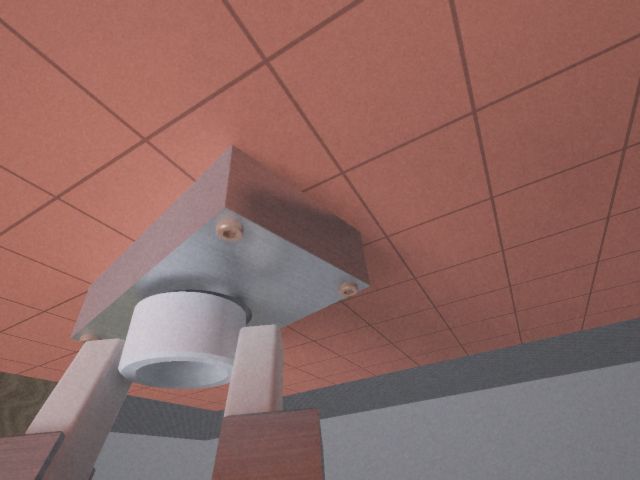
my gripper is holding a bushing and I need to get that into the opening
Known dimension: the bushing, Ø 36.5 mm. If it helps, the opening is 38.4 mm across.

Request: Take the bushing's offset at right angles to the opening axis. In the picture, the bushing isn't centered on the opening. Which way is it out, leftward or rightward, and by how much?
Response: Leftward, 1.9 mm
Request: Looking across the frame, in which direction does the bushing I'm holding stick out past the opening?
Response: To the left.
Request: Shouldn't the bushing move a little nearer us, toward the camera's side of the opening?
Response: No
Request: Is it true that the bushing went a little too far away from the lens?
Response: No
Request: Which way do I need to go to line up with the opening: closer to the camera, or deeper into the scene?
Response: Deeper into the scene.
